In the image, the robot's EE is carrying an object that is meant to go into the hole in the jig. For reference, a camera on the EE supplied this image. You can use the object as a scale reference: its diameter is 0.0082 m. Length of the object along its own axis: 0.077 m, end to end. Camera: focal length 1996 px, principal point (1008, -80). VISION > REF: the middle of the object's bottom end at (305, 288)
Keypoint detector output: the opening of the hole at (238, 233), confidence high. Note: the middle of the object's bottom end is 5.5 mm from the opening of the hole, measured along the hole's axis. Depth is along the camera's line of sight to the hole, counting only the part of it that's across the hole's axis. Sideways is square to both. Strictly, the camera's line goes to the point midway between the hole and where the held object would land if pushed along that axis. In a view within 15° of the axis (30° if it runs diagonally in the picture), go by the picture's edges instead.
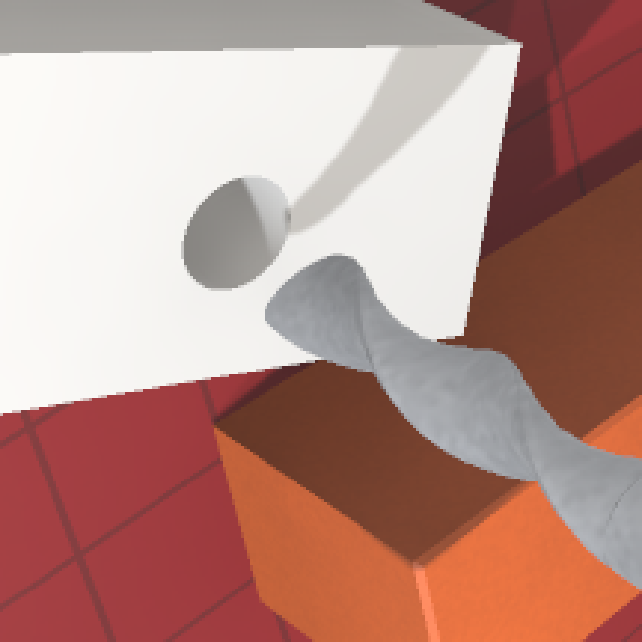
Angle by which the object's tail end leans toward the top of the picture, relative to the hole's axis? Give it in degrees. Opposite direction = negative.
-2
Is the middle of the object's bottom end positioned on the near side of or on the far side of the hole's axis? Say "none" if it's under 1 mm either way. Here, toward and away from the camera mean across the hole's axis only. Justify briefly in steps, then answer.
Leading end at (305, 288), hole at (238, 233)
Gap along the axis ≈ 5.5 mm
Pushed straight in, it lands at (267, 265)
Its miss has a component of 42.2 px to the far side
Scale that way ≈ 9.34 px/mm
Offset = 42.2 / 9.34 = 4.5 mm
Answer: Far side
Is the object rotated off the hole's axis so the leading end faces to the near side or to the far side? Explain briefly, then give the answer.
Leading end at (305, 288)
30 mm back along its center line: (531, 439)
If it were straight, that would be at (547, 430)
The difference has a component of 7.8 px to the near side
At about 8.75 px/mm, that's 7.8 / 8.75 = 0.9 mm
Its tail end leans asin(0.9 / 30) = 2° that way, so its leading end points to the far side
Answer: Far side
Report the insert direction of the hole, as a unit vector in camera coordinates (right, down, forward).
[-0.79, -0.25, 0.56]
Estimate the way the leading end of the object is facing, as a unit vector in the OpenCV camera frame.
[-0.76, -0.26, 0.59]
